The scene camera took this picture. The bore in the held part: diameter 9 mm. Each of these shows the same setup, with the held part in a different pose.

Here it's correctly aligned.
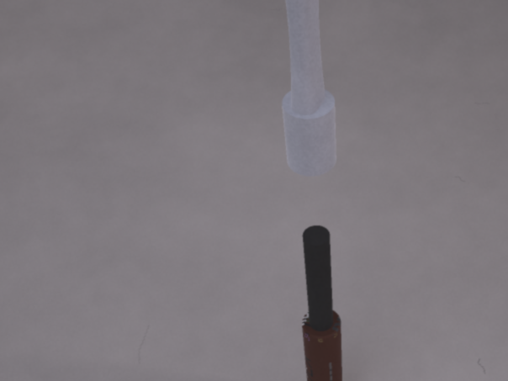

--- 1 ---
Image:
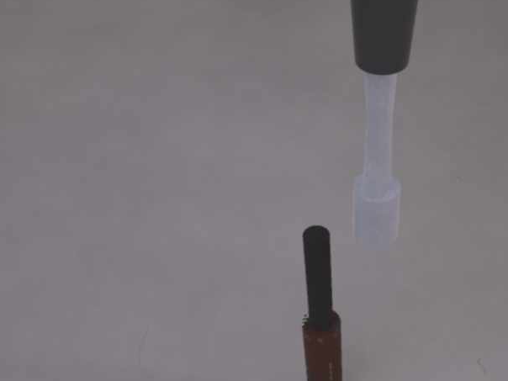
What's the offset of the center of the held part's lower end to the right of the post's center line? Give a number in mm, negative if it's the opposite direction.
17.7
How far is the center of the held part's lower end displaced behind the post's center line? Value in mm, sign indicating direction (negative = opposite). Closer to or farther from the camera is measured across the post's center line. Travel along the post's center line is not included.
-1.1

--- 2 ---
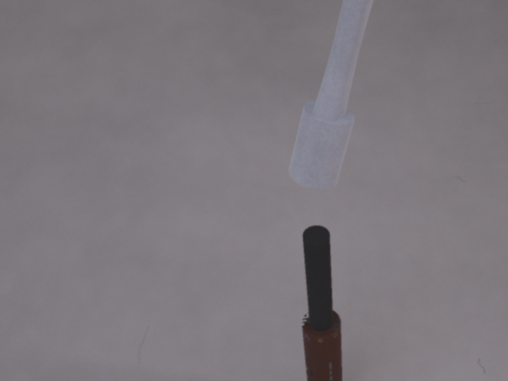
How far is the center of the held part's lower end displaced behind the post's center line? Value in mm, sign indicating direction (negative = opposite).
-4.5

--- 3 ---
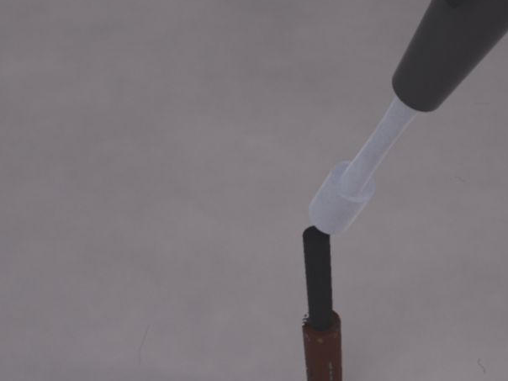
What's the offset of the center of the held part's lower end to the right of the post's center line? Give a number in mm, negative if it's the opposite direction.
4.2
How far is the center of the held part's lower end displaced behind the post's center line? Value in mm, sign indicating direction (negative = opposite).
2.3

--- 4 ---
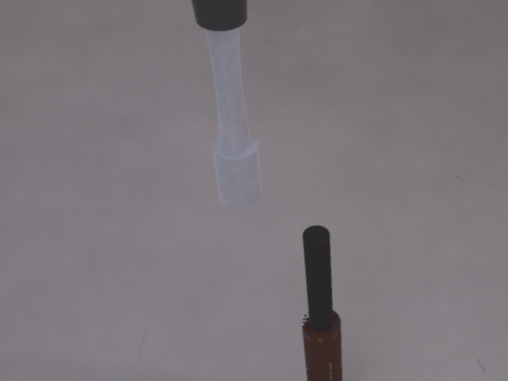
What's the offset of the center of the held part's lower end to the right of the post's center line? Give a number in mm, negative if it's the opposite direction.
-21.7
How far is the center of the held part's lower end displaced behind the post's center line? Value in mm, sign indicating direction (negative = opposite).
18.8

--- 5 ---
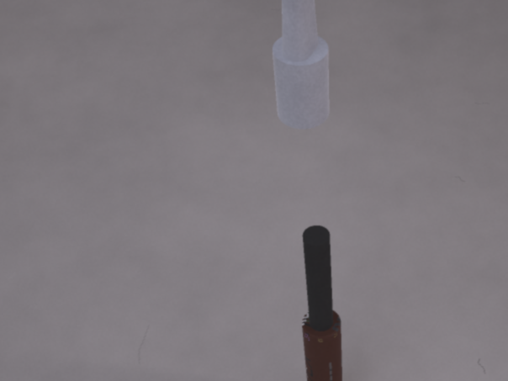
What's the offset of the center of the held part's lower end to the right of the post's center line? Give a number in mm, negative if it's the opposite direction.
-1.4
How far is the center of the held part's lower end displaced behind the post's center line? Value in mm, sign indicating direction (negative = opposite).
1.9

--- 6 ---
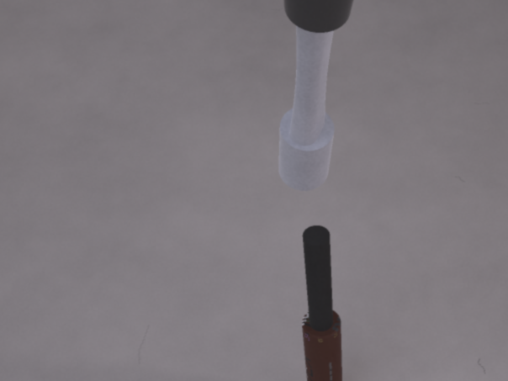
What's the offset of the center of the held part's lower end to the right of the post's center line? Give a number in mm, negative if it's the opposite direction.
-2.4
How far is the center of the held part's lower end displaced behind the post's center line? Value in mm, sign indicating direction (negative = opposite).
-3.7

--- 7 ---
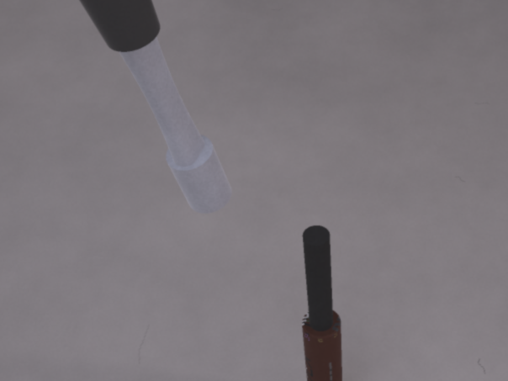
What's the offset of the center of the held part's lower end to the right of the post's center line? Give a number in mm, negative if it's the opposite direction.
-29.8
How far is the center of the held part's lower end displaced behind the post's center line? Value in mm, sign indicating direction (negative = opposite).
11.6
